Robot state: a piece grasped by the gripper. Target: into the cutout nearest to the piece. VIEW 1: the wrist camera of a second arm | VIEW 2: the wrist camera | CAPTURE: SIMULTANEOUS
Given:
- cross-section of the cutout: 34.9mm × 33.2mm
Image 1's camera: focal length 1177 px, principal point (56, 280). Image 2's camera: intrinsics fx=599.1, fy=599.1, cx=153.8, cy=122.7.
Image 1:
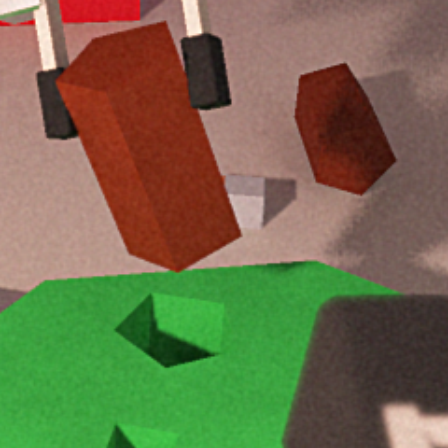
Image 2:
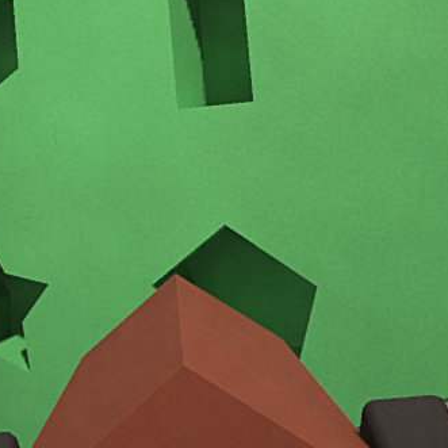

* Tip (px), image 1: (187, 233)
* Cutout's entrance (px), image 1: (178, 328)
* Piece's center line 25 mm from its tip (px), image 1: (158, 157)
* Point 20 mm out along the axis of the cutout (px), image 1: (182, 270)
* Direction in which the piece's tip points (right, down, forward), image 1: [0.36, 0.75, 0.55]
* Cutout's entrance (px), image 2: (232, 313)
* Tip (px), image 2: (185, 381)
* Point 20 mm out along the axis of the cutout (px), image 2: (206, 348)
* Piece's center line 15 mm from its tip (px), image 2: (188, 415)
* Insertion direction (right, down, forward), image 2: [0.35, 0.00, 0.94]
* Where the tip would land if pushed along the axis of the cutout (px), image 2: (231, 320)
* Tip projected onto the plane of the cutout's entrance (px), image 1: (180, 325)
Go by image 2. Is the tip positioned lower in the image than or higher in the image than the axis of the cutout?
Lower
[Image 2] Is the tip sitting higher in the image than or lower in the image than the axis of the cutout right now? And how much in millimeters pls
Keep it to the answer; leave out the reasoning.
1 mm lower
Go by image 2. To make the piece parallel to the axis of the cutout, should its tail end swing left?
Yes
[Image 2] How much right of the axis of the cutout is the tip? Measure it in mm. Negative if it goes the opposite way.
0
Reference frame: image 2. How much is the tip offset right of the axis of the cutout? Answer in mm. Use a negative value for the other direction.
0
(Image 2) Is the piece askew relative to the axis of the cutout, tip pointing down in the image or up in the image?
Down
